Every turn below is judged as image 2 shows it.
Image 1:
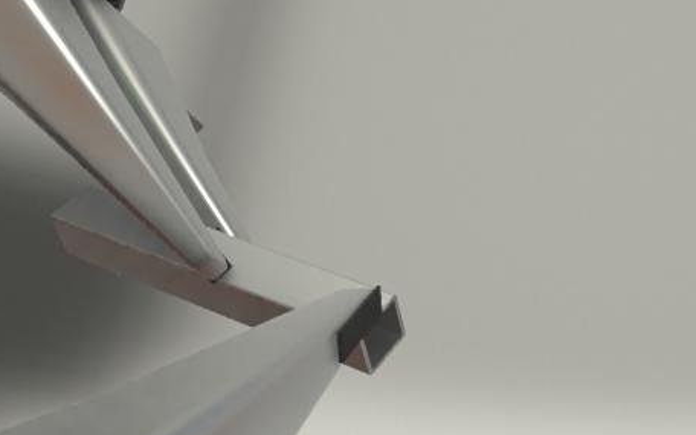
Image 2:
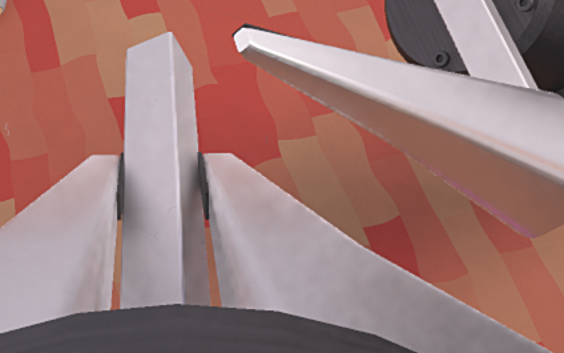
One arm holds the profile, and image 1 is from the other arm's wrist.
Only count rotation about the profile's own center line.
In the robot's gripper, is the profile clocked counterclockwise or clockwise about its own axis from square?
Counterclockwise
